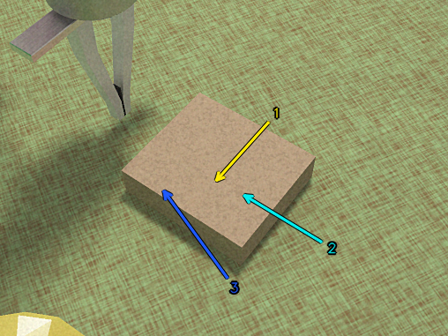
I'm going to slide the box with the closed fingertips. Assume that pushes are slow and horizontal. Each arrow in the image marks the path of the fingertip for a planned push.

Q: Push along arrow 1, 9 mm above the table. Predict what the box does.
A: It slides along with almost no turn.
